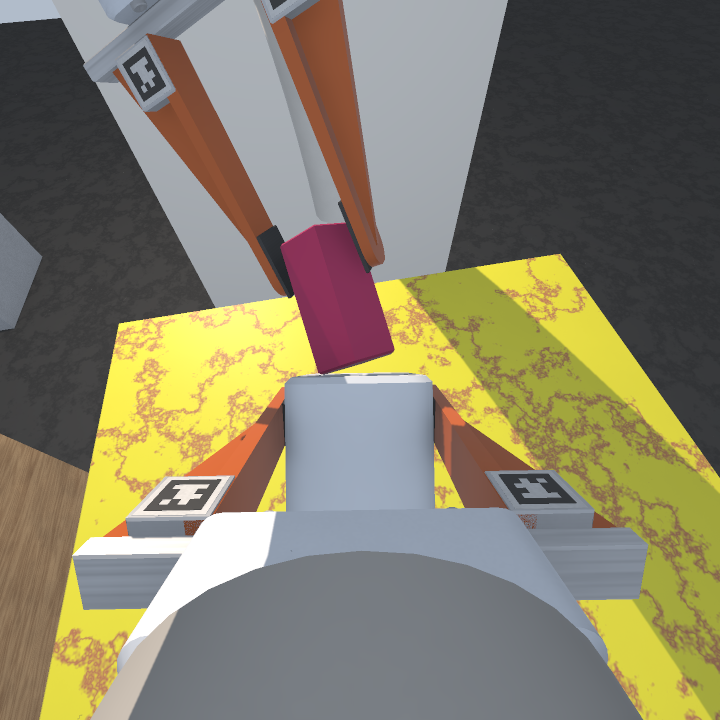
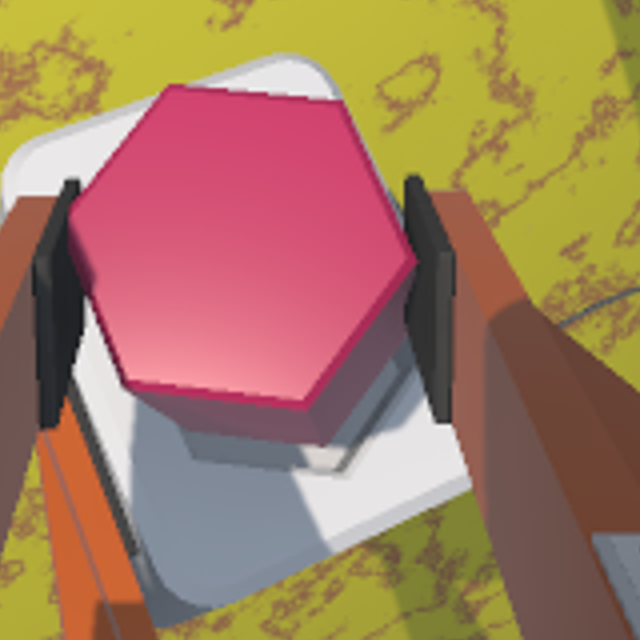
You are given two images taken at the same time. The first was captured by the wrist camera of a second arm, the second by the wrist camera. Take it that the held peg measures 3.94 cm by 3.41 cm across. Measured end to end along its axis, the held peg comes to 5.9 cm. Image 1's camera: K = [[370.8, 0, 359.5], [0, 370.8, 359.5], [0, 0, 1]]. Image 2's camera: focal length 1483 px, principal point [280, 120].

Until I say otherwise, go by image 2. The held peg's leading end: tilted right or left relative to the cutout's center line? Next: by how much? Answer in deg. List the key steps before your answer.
Leading end at [272, 321]
50 mm back along its center line: [242, 255]
If it were straight, that would be at [357, 217]
The difference has a component of 112.6 px left
At about 8.58 px/mm, that's 112.6 / 8.58 = 13.1 mm
Its tail end leans asin(13.1 / 50) = 15° that way, so its leading end points right
Final answer: Right, 15 deg

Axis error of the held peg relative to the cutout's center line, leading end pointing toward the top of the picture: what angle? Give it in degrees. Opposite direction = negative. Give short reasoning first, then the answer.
Leading end at [272, 321]
50 mm back along its center line: [242, 255]
If it were straight, that would be at [357, 217]
The difference has a component of 40.2 px toward the bottom of the picture
At about 8.39 px/mm, that's 40.2 / 8.39 = 4.8 mm
Its tail end leans asin(4.8 / 50) = 6° that way, so its leading end points toward the top of the picture
Final answer: 6
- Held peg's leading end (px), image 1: [357, 363]
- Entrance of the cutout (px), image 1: [362, 374]
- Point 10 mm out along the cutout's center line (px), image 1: [362, 352]
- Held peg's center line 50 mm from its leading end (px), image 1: [325, 259]
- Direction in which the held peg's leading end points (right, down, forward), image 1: [0.29, 0.96, -0.04]
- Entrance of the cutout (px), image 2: [283, 333]
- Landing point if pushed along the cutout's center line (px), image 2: [265, 329]
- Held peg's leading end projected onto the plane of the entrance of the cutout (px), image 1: [358, 374]
